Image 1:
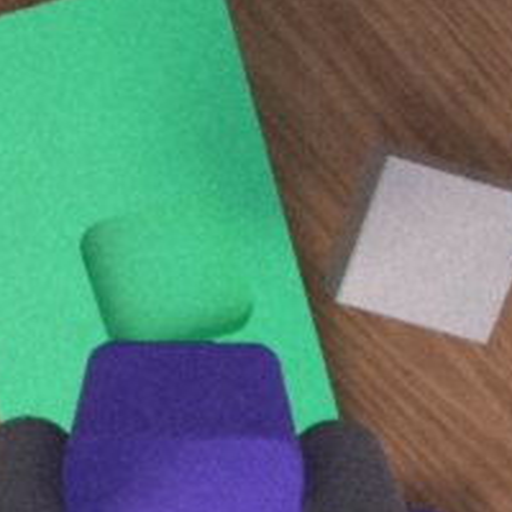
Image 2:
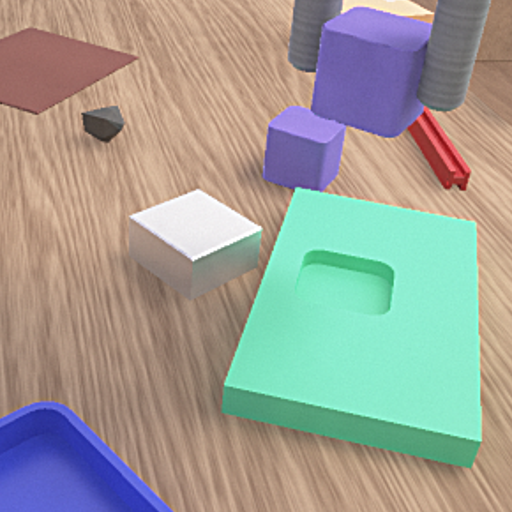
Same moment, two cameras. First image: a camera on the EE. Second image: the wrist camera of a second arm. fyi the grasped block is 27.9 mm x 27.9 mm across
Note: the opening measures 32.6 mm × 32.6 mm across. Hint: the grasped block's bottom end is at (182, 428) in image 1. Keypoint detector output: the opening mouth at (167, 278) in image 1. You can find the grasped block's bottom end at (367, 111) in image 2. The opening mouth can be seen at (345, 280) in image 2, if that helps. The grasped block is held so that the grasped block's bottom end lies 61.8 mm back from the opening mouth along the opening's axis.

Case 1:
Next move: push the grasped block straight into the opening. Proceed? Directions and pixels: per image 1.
No. Turn the grasped block 16.8° anticlockwise, as seen from its back end. Shift the grasped block 3.6 mm to the left. Then guide it straight in.

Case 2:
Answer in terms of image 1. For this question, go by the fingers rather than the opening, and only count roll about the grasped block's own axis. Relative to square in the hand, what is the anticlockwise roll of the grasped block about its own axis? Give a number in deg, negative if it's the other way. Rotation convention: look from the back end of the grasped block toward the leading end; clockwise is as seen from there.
-0.4

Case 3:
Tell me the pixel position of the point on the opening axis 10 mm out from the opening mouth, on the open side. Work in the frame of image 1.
(166, 295)

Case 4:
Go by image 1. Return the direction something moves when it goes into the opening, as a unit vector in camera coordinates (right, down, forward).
[0.01, -0.23, 0.97]

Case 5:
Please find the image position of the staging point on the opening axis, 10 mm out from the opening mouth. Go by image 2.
(350, 256)

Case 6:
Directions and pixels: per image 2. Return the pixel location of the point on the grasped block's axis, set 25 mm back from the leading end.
(383, 28)

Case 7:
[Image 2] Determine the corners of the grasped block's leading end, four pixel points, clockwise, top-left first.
(305, 113), (343, 84), (426, 109), (394, 141)

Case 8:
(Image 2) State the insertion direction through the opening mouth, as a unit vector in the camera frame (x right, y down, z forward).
[-0.11, 0.80, 0.59]

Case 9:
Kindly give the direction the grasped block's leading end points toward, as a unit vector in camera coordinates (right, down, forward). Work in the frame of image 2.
[-0.11, 0.80, 0.59]

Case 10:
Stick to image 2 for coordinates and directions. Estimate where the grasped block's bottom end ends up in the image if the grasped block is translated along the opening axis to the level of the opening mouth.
(335, 278)

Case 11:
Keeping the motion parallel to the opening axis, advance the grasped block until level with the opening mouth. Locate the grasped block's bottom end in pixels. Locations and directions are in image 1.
(184, 275)
